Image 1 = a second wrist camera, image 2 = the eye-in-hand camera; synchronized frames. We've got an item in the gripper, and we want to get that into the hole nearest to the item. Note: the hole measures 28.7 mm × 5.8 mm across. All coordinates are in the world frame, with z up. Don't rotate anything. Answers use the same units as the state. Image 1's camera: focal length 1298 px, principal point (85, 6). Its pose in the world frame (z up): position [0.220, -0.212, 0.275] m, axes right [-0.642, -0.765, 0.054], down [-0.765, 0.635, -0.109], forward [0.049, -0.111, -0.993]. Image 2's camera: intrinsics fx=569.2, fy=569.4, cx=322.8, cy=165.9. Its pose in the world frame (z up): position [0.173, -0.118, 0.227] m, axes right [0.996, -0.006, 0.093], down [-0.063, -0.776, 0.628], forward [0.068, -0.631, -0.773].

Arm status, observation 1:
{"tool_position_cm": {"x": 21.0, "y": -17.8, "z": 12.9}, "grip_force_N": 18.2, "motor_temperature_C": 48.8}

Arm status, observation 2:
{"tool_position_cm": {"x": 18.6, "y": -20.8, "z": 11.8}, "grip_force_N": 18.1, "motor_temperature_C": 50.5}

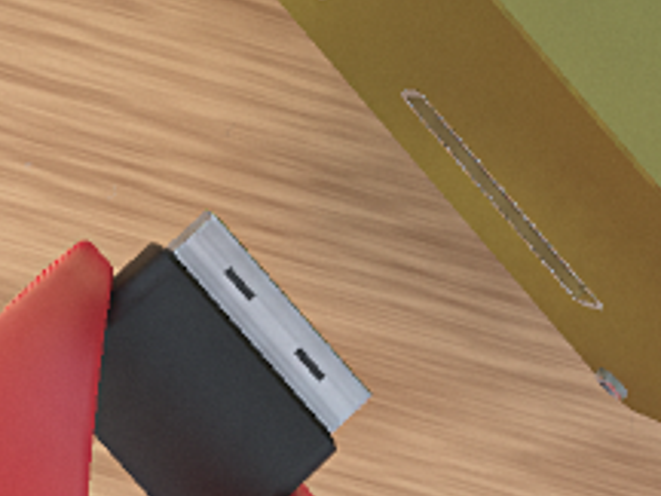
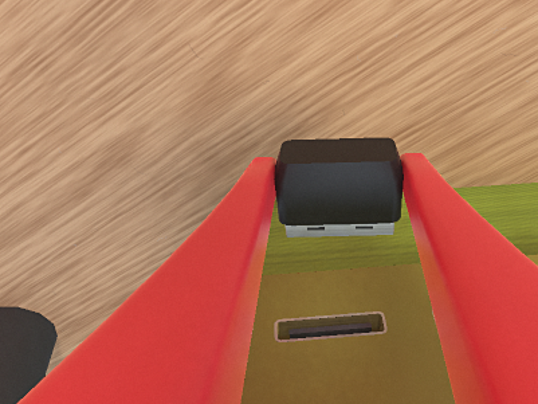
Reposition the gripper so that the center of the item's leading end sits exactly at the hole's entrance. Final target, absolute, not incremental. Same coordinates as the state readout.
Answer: {"x": 18.2, "y": -23.1, "z": 13.1}
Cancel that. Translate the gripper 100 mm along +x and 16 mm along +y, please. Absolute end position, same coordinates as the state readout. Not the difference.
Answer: {"x": 28.6, "y": -19.2, "z": 11.8}
